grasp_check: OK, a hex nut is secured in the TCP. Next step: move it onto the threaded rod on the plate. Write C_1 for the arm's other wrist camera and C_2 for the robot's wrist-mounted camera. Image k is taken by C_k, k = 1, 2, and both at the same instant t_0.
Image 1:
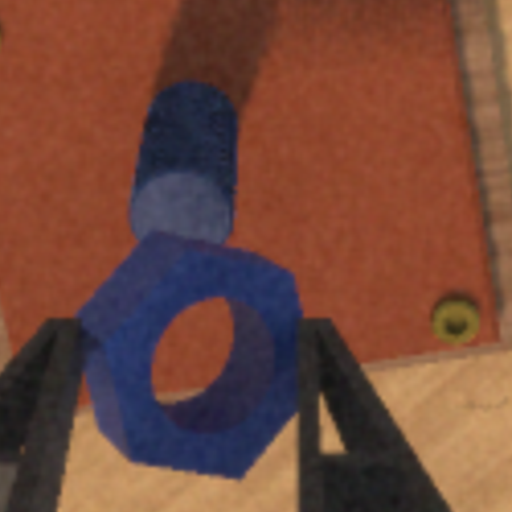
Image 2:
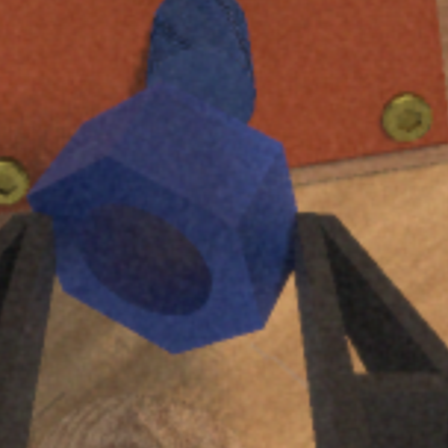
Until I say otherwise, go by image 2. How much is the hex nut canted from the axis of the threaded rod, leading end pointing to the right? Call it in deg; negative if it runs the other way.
24
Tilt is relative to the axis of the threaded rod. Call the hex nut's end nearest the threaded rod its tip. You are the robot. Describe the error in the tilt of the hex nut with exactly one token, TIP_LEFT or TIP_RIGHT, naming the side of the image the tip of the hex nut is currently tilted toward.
TIP_RIGHT
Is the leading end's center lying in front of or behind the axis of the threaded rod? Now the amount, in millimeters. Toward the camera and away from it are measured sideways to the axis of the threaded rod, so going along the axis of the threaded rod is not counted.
In front, 1.2 mm
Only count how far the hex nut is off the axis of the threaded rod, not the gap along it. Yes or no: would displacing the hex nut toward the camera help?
No
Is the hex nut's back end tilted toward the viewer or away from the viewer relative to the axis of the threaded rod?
Away
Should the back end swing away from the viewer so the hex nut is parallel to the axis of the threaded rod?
No
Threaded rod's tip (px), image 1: (181, 217)
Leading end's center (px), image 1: (175, 337)
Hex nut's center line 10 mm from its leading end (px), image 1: (213, 365)
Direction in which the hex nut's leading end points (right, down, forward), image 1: [-0.41, 0.03, 0.91]
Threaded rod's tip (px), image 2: (200, 100)
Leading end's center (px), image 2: (194, 180)
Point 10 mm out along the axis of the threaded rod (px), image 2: (201, 140)
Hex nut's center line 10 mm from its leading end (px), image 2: (143, 259)
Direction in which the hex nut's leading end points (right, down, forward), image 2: [0.42, -0.57, 0.71]
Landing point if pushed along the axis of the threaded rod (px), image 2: (193, 90)
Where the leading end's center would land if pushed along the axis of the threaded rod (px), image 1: (187, 227)
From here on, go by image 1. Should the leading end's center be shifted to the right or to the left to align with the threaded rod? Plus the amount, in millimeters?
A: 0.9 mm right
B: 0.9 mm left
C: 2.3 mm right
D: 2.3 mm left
B
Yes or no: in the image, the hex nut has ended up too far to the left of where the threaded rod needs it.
No
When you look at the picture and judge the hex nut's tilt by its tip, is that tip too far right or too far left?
The tip is too far left.
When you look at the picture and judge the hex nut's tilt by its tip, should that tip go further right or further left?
The tip should go further right.
